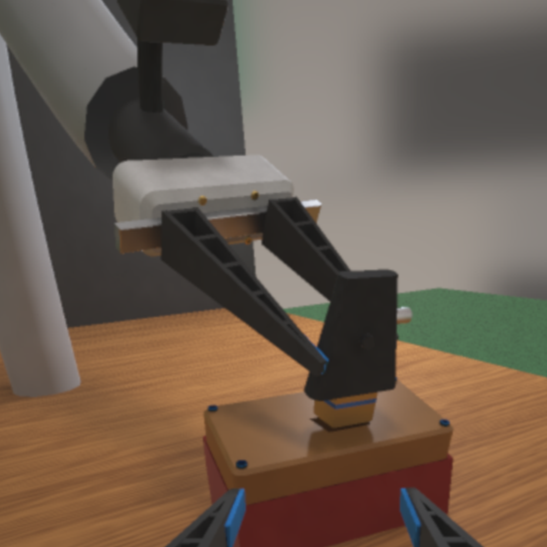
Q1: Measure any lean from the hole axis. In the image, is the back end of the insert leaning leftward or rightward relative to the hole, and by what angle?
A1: Rightward, 3.6°
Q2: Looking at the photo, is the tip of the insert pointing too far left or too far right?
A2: It's pointing too far left.
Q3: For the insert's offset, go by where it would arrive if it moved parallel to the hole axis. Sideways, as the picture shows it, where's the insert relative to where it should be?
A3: Too far right
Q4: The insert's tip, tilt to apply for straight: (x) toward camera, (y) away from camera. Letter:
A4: x
